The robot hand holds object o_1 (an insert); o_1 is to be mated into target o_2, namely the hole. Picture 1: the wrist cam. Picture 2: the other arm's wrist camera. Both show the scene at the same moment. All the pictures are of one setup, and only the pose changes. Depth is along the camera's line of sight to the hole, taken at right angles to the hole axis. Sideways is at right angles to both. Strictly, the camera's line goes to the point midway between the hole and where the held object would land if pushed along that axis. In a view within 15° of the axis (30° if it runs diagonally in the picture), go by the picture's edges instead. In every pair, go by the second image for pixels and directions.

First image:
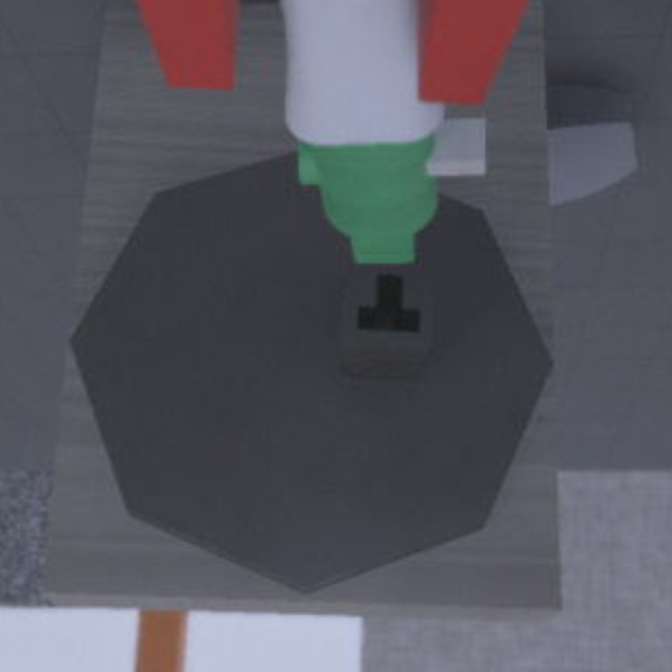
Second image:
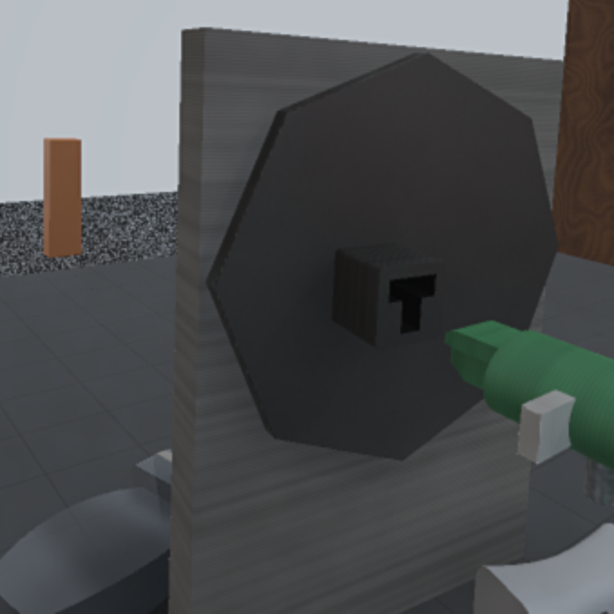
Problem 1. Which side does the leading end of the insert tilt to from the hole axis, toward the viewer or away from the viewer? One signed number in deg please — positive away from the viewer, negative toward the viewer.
-8

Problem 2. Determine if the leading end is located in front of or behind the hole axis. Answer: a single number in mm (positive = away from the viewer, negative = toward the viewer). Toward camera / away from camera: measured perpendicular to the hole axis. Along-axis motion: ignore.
3

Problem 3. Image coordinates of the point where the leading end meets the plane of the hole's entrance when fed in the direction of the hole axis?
x=416, y=324

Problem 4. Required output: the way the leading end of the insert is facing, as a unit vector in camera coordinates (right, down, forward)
[-0.66, -0.12, 0.74]

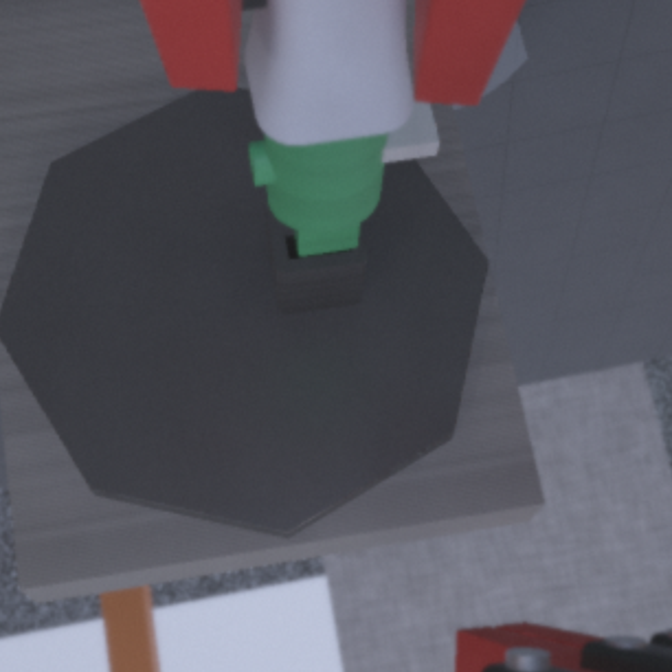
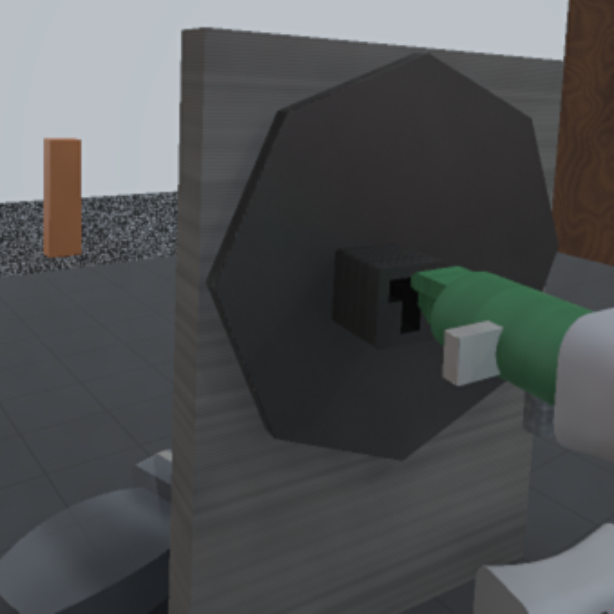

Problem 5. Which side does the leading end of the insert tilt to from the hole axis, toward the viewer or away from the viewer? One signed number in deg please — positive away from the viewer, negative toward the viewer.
0

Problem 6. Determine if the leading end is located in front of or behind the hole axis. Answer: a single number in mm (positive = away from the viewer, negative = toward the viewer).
-2

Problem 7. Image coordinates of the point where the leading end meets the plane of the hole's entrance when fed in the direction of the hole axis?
x=411, y=283

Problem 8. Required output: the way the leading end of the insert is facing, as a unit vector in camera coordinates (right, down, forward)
[-0.55, -0.12, 0.83]

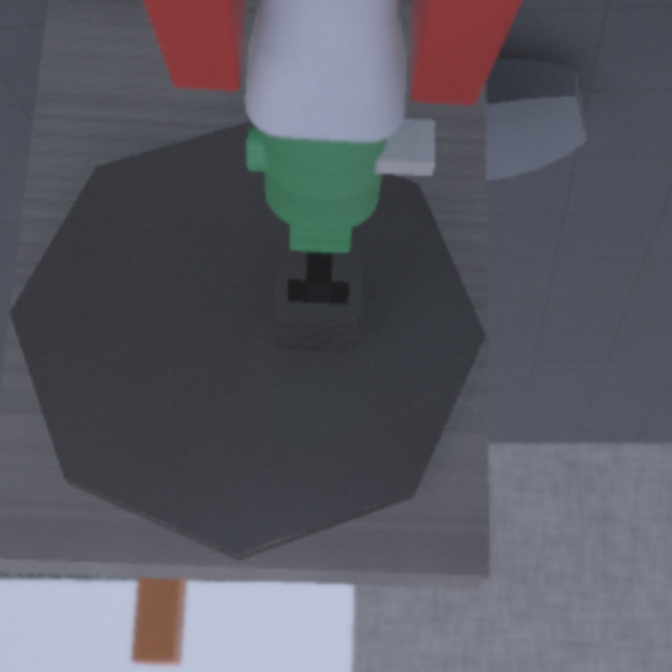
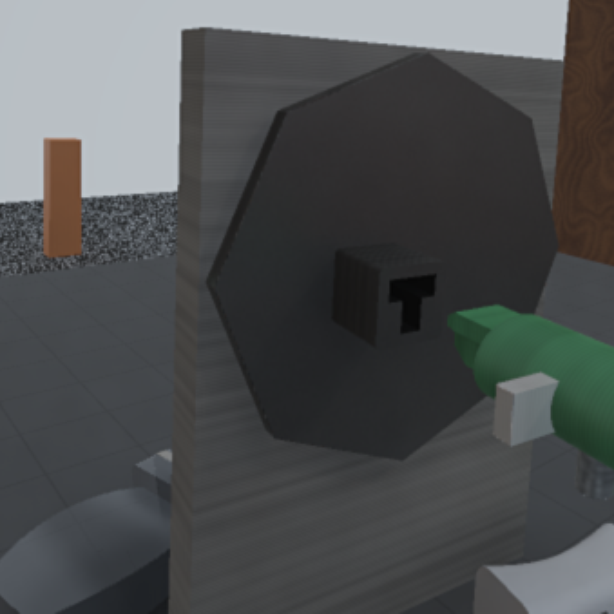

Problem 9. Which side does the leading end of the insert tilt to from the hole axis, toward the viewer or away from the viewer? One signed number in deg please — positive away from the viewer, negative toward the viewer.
0

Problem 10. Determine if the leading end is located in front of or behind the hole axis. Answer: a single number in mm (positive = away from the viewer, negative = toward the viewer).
0

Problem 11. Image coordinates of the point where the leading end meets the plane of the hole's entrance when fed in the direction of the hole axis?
x=411, y=304

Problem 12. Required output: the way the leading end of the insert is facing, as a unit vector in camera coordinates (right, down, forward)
[-0.55, -0.12, 0.83]

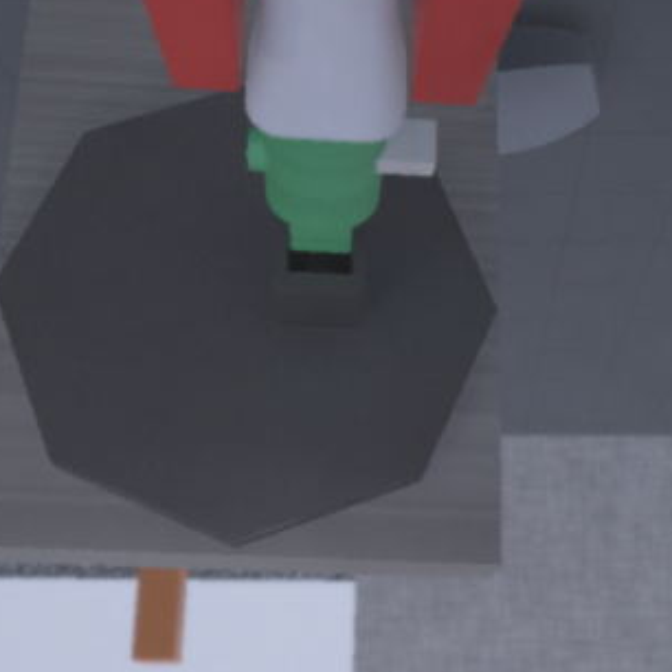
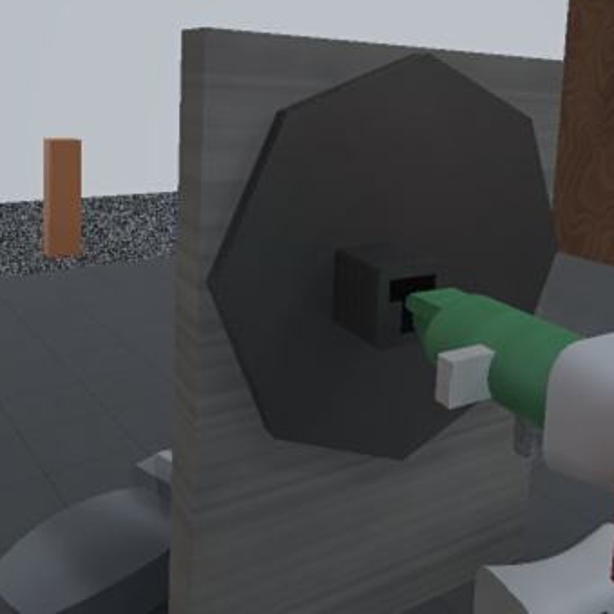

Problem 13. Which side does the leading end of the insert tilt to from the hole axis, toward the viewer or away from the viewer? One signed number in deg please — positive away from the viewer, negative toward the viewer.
0

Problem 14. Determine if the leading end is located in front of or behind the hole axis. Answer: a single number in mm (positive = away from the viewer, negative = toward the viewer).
0

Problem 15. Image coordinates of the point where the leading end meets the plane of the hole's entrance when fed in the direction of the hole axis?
x=411, y=306

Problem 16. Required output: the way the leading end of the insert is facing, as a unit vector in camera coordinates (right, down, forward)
[-0.55, -0.12, 0.83]

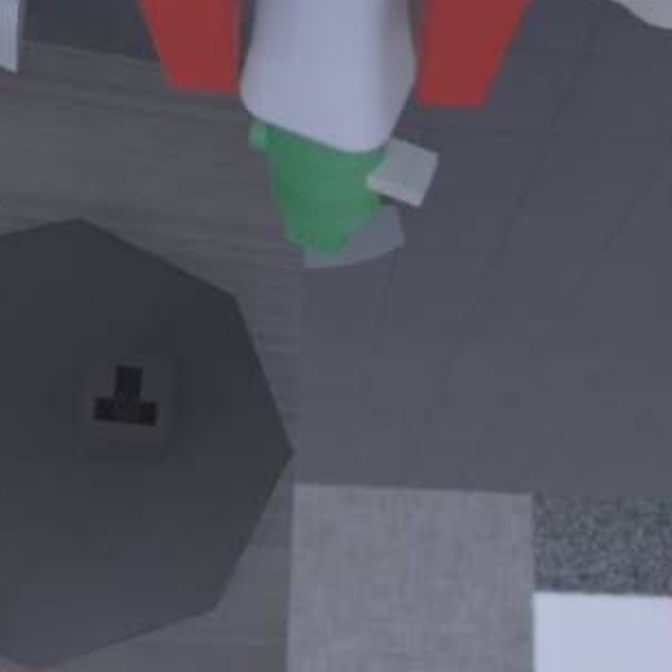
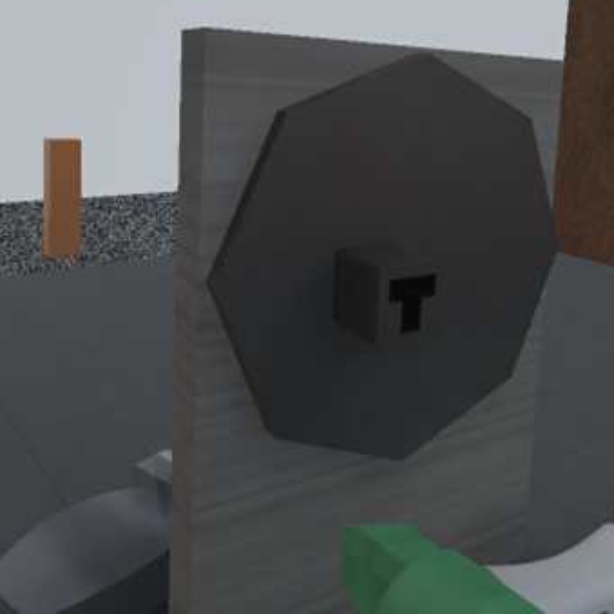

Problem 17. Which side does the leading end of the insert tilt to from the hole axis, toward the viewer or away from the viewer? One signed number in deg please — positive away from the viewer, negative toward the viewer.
-7

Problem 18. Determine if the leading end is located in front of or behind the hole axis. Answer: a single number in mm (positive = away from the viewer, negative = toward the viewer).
-8

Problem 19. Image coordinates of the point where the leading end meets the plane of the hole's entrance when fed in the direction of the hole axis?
x=262, y=446

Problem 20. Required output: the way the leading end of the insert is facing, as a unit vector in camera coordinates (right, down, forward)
[-0.67, -0.12, 0.73]
